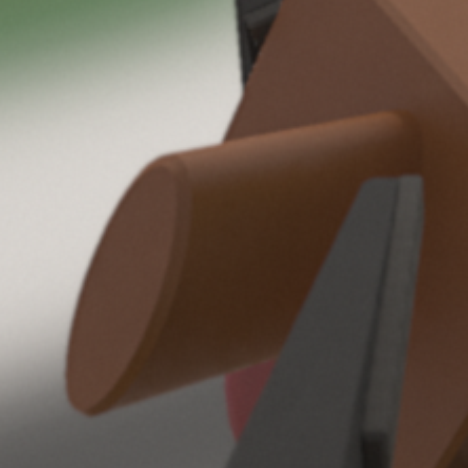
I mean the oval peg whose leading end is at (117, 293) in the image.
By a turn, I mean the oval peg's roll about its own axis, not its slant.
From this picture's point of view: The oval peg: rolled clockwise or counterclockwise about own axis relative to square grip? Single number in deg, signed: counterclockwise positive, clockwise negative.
17.4
